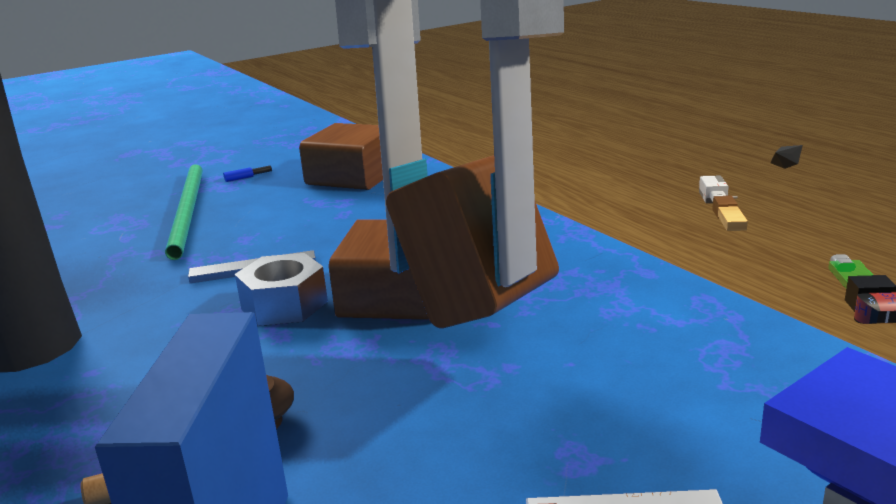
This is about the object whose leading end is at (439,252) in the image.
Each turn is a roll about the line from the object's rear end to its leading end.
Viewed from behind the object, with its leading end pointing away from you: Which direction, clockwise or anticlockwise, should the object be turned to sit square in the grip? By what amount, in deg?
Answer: Anticlockwise, 21°
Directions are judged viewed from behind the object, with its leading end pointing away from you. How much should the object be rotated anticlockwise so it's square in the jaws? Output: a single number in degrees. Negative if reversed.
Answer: 21
